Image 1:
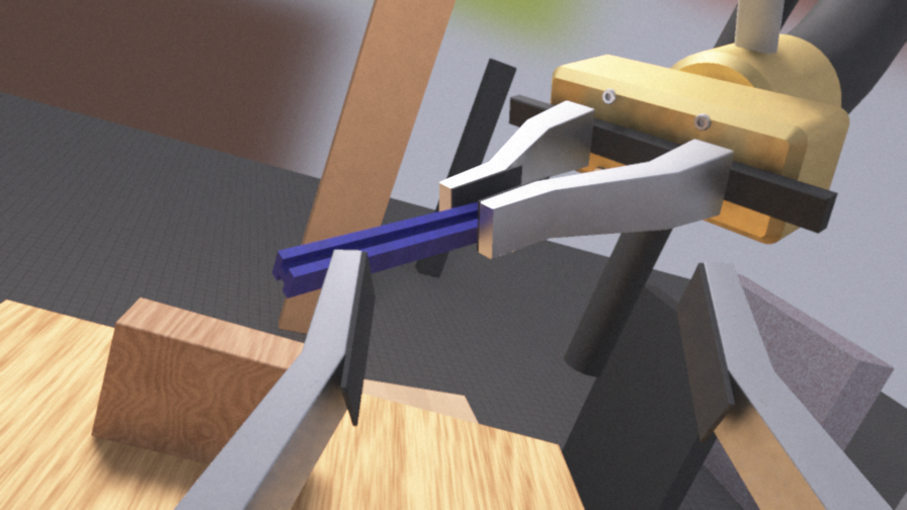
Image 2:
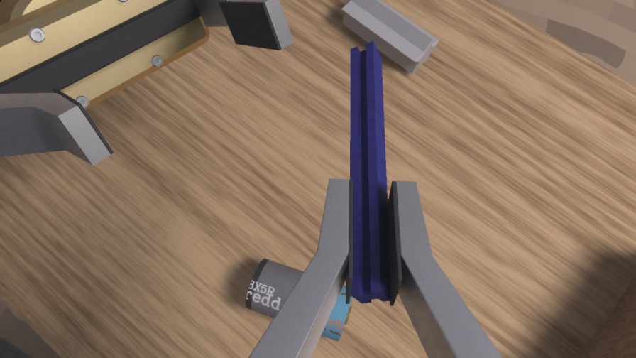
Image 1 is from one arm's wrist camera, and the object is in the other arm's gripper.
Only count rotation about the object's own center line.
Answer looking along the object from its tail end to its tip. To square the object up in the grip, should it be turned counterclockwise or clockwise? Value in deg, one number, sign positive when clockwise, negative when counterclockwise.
26

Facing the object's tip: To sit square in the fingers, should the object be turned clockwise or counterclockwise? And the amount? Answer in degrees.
26 deg counterclockwise

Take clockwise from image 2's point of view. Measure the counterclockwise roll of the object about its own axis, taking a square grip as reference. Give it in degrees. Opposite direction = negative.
26

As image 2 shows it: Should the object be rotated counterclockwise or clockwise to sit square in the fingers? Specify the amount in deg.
26 deg clockwise
